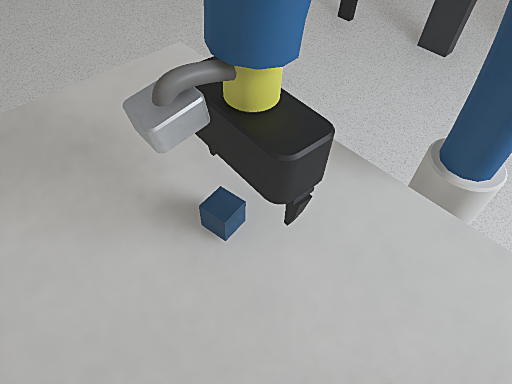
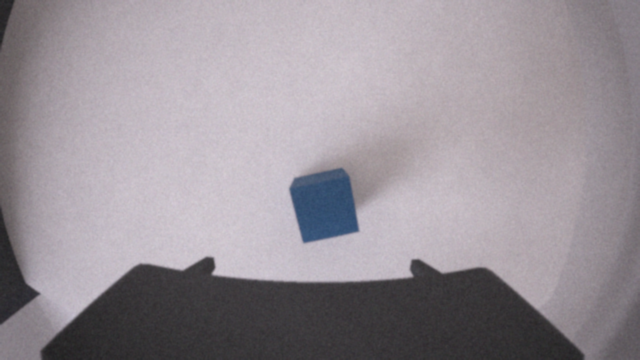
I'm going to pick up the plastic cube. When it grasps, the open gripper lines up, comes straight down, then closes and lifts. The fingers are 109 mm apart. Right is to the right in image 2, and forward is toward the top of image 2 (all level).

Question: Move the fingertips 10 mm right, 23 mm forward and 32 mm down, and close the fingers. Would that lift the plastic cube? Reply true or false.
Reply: true
